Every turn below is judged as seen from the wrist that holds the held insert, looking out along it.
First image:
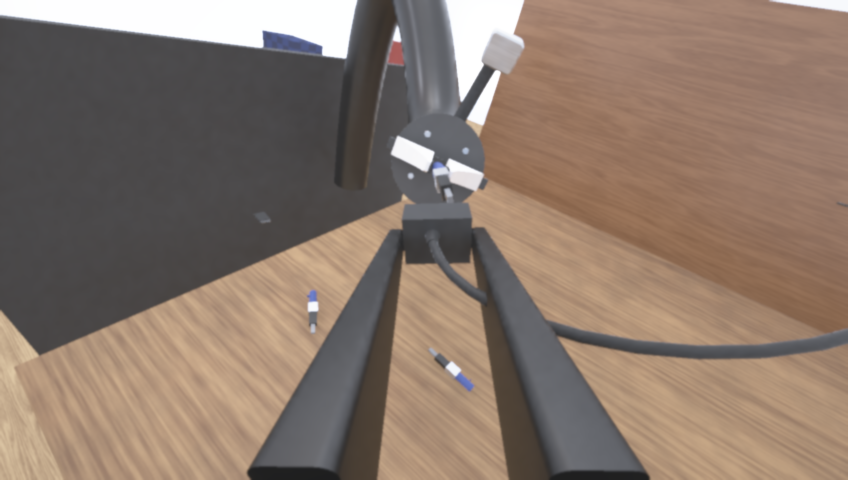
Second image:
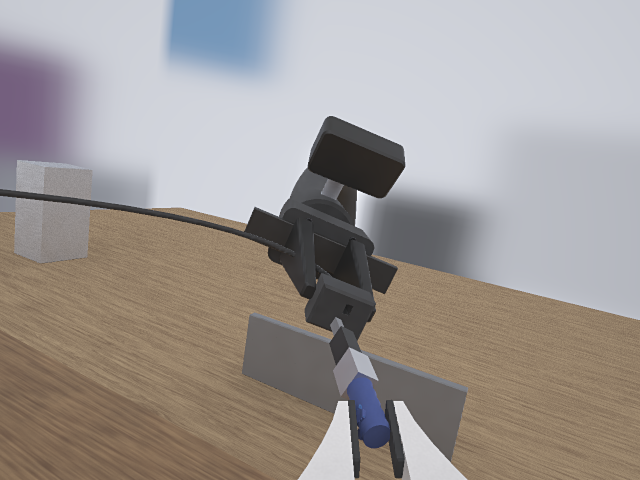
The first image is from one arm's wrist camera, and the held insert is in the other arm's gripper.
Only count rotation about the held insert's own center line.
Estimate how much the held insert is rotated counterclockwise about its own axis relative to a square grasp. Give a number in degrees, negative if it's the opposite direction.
-32
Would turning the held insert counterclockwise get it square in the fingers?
Yes
